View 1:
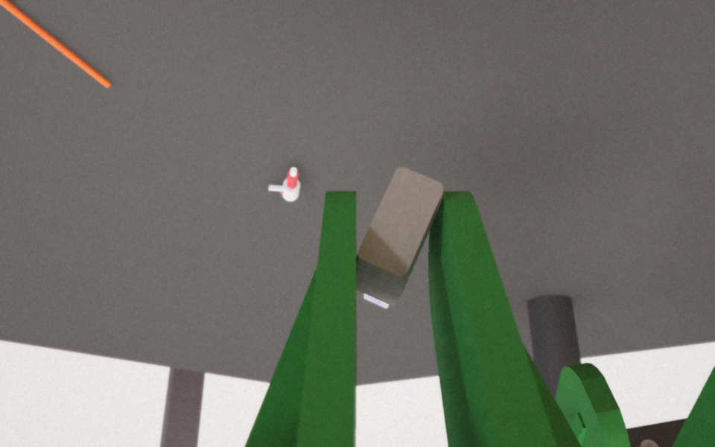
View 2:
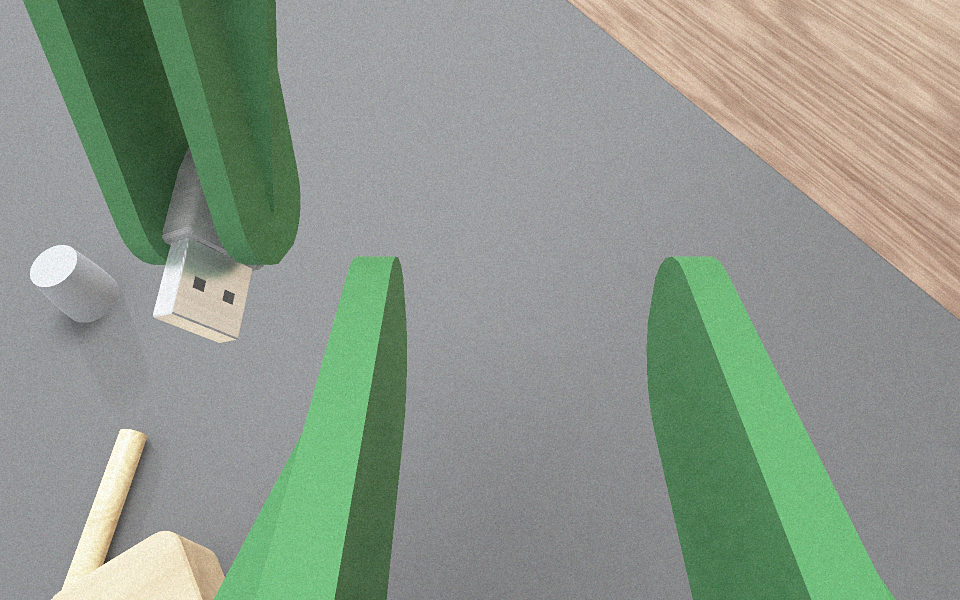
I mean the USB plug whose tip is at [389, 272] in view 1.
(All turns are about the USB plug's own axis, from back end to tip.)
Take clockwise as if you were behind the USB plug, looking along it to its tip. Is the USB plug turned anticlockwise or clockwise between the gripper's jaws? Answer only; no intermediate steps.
clockwise

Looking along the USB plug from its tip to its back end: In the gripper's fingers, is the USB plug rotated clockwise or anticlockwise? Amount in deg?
24° anticlockwise

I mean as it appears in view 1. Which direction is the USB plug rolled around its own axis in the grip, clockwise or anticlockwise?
clockwise

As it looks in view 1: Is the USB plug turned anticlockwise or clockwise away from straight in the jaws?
clockwise
